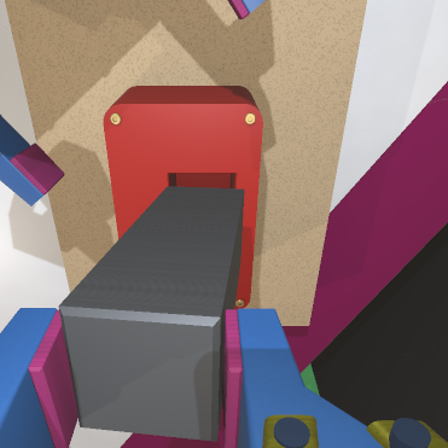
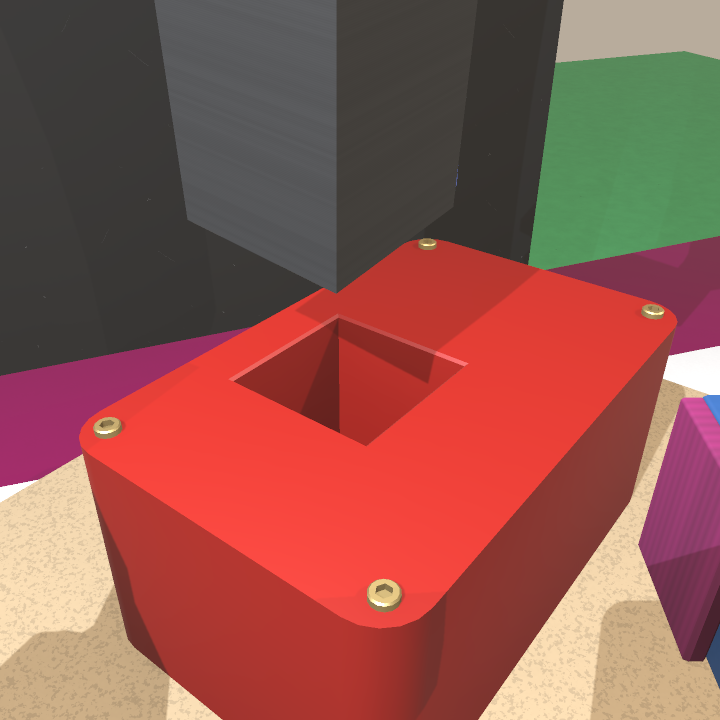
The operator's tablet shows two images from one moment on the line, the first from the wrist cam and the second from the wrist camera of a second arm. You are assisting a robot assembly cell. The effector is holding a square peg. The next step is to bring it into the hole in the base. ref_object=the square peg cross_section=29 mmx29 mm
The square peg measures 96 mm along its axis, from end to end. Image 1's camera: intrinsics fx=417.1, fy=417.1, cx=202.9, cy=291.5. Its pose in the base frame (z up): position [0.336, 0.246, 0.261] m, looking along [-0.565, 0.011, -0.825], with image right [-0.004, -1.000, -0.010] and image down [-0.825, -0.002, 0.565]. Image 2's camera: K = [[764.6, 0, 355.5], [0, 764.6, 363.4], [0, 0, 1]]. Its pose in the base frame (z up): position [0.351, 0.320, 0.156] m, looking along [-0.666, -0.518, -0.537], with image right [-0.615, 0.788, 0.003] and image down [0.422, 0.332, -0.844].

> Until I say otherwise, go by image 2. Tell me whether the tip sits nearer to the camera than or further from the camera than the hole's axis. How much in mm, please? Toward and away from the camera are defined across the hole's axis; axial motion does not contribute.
Nearer, 2.6 mm
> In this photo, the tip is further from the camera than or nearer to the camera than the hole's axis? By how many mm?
Nearer, 2.6 mm
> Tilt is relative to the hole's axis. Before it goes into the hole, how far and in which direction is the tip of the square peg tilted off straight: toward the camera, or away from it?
10° away from the camera
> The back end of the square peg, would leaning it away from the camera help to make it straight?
Yes
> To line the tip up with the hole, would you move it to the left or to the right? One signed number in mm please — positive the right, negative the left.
4.3
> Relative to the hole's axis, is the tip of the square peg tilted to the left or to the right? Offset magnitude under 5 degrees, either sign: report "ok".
ok
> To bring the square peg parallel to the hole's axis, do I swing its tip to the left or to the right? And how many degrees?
Right, 1 degree
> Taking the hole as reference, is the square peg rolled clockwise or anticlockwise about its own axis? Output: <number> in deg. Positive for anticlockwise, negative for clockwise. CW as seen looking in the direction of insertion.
0
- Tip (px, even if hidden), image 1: (205, 224)
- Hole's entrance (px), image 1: (202, 205)
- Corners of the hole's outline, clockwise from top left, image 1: (168, 173), (236, 173), (233, 234), (171, 234)
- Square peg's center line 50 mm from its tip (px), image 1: (183, 277)
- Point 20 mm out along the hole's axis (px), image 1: (201, 224)
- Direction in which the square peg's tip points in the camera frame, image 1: [0.13, -0.45, 0.88]
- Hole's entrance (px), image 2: (350, 371)
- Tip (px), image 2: (322, 220)
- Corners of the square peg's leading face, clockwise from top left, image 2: (199, 226), (313, 161), (441, 214), (335, 293)
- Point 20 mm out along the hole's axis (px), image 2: (350, 269)
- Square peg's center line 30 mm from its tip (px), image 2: (320, 18)
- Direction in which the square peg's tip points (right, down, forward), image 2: [-0.02, 0.74, 0.68]
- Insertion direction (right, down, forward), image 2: [0.00, 0.84, 0.54]
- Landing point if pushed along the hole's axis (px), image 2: (326, 379)
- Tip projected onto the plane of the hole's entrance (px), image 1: (205, 195)
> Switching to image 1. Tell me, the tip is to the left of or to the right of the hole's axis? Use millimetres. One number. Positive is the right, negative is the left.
1.5
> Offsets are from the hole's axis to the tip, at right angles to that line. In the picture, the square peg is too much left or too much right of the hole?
Too much right
